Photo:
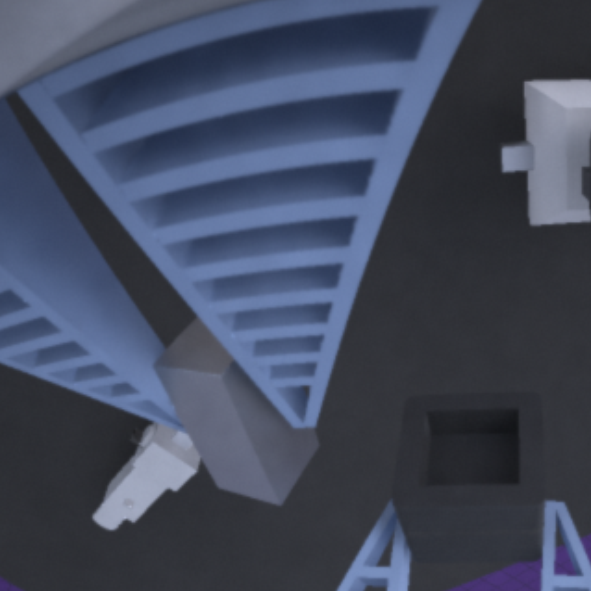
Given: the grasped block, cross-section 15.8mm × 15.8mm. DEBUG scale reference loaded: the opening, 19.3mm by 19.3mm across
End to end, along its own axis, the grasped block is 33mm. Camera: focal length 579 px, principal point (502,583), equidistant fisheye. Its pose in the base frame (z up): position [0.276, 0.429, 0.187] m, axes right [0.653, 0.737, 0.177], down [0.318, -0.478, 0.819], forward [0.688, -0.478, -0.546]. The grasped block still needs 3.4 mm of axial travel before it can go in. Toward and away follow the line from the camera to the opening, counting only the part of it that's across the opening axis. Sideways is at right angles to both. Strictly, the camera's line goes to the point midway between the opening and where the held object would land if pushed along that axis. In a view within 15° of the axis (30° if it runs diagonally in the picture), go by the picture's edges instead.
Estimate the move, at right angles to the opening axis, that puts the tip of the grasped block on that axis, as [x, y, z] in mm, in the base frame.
[25.1, 31.8, 2.3]

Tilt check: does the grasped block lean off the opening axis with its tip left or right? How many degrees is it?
left, 4 degrees

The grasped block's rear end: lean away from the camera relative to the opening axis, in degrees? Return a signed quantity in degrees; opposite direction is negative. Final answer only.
1

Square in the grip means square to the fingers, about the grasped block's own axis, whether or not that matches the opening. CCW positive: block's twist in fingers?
-18°

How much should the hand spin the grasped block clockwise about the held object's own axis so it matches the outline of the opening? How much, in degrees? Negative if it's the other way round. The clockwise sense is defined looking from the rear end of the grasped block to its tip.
-18

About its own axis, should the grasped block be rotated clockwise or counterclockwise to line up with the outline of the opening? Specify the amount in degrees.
counterclockwise, 18 degrees

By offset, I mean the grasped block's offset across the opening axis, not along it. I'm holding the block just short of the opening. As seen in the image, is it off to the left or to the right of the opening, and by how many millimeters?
To the left, 39 mm

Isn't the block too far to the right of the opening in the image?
No

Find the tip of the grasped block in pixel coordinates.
(268,466)

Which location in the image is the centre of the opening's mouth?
(470,445)

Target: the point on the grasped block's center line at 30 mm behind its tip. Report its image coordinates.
(218,352)

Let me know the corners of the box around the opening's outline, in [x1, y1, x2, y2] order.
[417, 408, 519, 486]

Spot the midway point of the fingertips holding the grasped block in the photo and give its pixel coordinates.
(250,418)

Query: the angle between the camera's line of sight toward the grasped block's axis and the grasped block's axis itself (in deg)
45 degrees

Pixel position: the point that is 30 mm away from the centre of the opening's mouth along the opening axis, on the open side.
(454,327)

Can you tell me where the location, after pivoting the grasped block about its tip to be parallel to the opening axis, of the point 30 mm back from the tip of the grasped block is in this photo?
(207,359)
